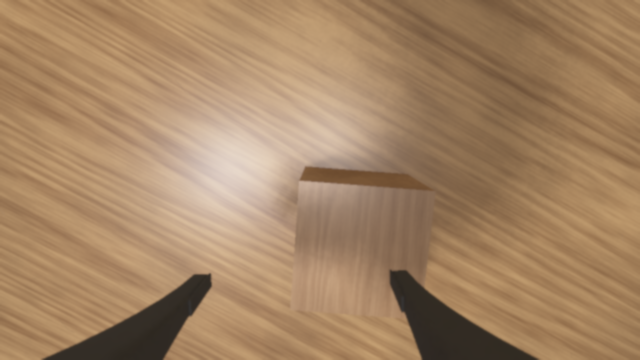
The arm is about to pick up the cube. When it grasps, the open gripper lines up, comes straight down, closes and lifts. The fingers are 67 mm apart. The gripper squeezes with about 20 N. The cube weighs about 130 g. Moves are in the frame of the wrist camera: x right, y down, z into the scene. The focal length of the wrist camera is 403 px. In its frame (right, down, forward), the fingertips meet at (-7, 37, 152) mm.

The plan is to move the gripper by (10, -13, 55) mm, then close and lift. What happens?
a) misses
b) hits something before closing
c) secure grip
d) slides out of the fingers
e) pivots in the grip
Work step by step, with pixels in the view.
Open fingertips: (259, 227) and (390, 225)
Their height above the table: 31 mm
Way in: a finger hits the cube at (401, 235).
Answer: b
